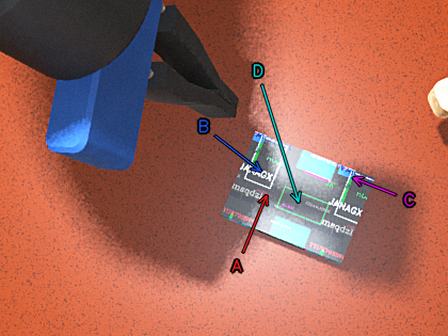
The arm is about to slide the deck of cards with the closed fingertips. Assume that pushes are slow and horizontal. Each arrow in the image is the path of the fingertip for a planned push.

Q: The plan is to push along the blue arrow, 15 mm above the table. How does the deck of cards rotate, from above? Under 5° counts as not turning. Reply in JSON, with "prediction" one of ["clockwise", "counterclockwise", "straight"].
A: {"prediction": "straight"}
